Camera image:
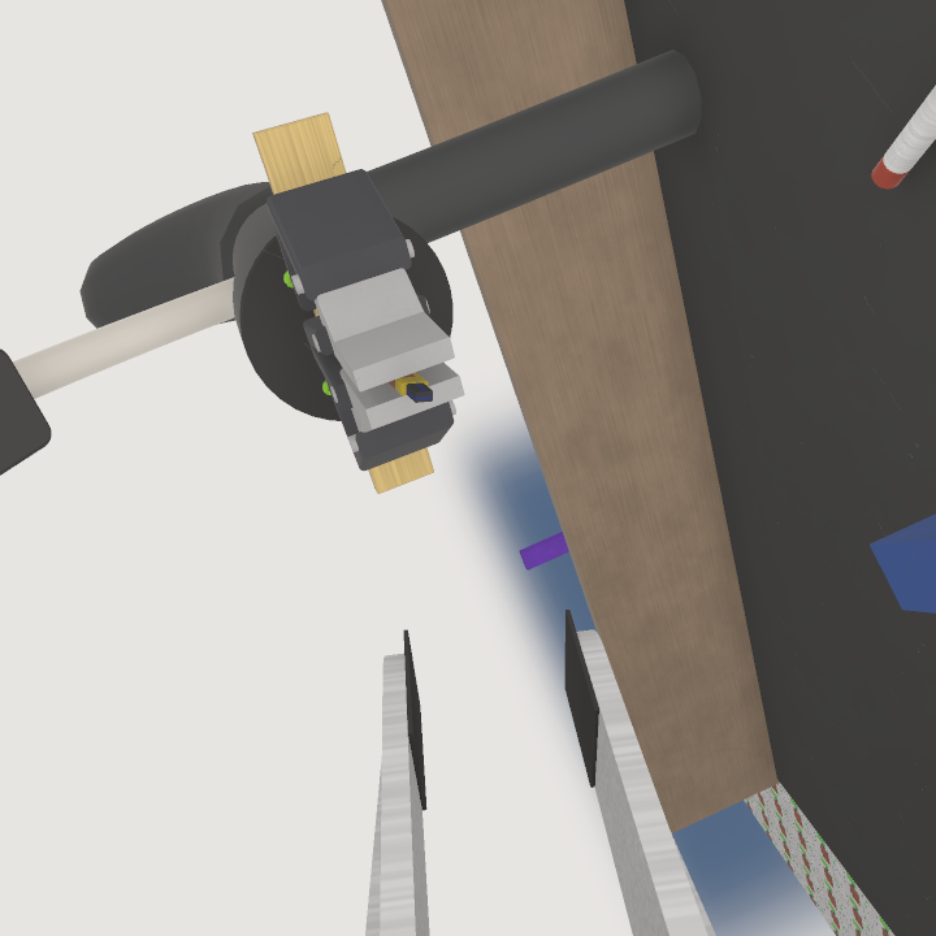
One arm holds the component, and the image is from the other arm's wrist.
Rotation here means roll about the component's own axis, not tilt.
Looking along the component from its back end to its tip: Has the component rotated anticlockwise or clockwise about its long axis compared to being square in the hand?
anticlockwise

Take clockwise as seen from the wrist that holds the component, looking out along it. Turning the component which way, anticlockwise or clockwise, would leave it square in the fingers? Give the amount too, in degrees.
clockwise, 17 deg
